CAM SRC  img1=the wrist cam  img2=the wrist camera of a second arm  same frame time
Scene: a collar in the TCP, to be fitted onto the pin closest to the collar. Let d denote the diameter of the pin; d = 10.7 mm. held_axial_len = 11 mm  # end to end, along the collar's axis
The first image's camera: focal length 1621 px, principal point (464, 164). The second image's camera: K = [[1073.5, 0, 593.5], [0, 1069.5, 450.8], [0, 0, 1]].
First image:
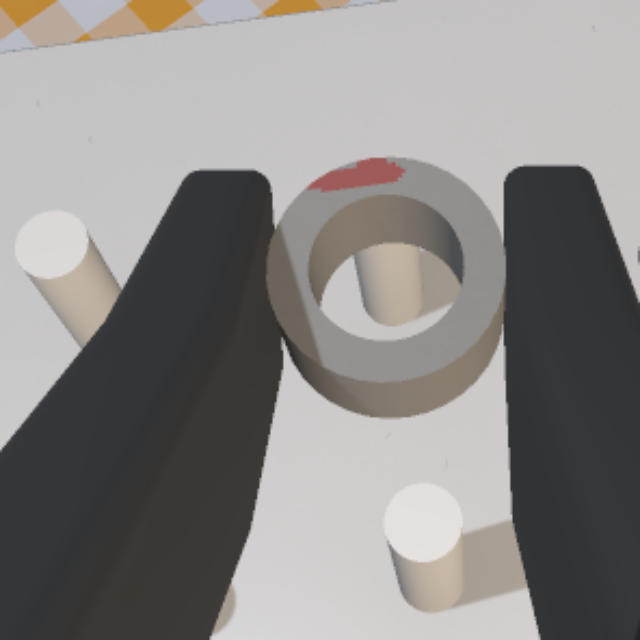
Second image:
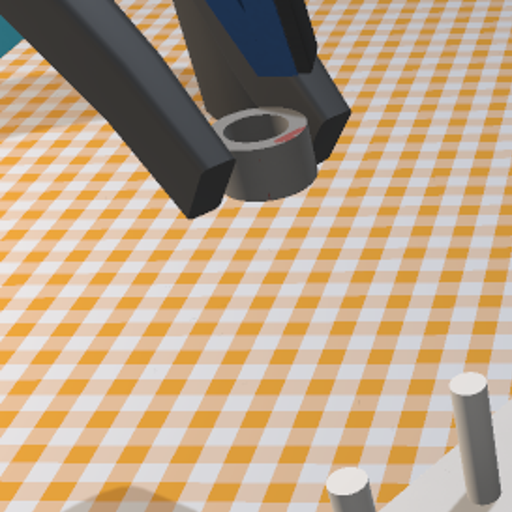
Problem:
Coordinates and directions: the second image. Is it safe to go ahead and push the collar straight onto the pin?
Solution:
Yes. It's lined up and straight, so guide it straight on.
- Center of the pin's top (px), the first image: (423, 522)
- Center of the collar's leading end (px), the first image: (392, 310)
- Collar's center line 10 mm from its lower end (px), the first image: (386, 270)
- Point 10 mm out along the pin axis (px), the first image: (420, 506)
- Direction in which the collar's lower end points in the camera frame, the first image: [0.01, 0.41, 0.91]
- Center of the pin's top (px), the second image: (346, 481)
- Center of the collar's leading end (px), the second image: (269, 179)
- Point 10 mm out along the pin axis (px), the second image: (339, 452)
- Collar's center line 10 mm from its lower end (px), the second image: (257, 133)
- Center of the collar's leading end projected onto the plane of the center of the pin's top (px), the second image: (348, 482)
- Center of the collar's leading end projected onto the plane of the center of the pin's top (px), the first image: (423, 516)
